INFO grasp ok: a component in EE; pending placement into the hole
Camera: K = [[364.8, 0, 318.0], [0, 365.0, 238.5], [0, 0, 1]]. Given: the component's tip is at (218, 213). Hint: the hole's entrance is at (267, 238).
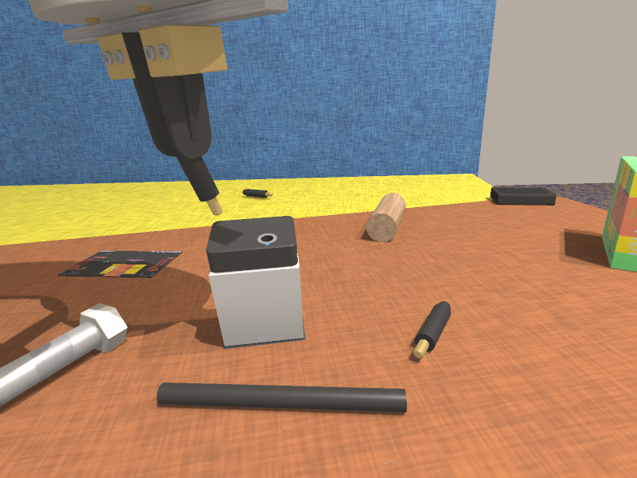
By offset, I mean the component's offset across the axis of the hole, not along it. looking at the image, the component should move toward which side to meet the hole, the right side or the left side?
the right side

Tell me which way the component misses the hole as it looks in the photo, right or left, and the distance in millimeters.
Left, 22.6 millimeters

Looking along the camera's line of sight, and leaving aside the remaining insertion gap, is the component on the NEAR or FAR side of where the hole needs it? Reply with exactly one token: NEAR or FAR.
FAR

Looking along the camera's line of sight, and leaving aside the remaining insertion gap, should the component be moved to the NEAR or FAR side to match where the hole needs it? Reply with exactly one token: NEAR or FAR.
NEAR

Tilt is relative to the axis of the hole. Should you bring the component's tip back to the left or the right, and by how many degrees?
The left, 15.0°

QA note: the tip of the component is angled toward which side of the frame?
Right

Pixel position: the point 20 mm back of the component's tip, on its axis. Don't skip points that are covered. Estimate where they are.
(201, 180)

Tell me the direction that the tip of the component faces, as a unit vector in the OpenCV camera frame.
[0.27, 0.78, 0.56]

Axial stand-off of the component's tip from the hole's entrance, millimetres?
5.3 mm

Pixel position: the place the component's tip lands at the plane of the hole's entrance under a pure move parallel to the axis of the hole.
(220, 222)

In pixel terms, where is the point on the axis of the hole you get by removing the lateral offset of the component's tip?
(266, 229)
